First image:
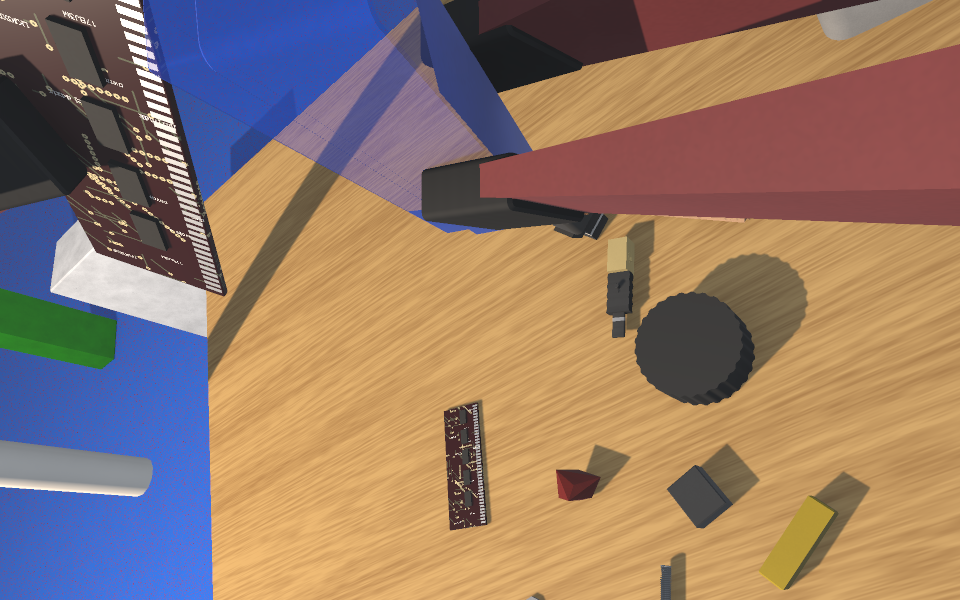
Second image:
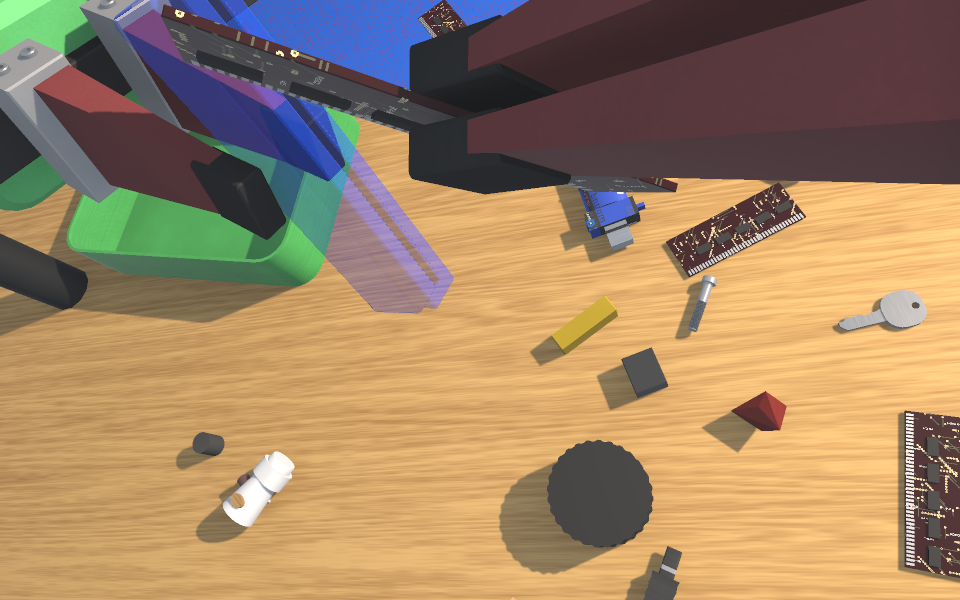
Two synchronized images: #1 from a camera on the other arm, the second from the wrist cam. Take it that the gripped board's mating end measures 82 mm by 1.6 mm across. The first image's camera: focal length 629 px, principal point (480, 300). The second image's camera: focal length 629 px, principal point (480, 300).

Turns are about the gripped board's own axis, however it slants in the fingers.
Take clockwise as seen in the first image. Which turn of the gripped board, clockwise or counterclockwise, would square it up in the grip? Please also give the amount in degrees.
Clockwise, 11.7°
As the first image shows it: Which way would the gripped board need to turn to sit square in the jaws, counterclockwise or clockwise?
Clockwise
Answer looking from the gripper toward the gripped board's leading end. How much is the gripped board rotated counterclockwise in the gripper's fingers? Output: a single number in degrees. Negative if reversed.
-11.7
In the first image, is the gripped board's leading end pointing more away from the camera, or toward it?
Toward
